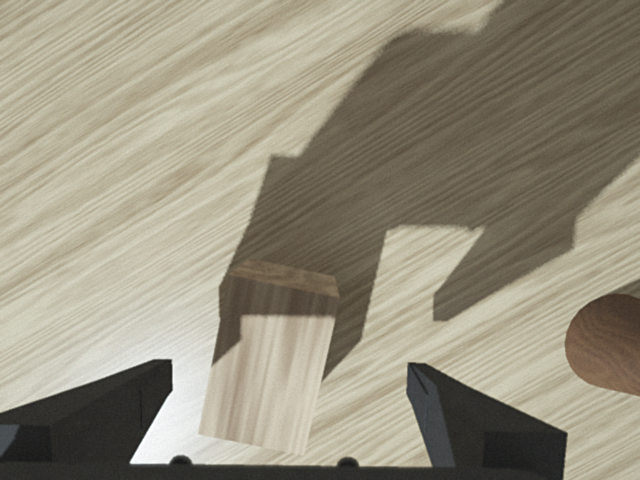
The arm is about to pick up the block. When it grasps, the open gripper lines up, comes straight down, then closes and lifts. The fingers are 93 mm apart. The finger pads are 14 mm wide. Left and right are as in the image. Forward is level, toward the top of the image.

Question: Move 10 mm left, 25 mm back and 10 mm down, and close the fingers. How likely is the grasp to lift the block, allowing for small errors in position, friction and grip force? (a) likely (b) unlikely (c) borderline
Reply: a

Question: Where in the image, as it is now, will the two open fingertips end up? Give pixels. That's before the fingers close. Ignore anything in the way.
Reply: (163, 416) and (376, 419)

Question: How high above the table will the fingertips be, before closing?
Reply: 16 mm
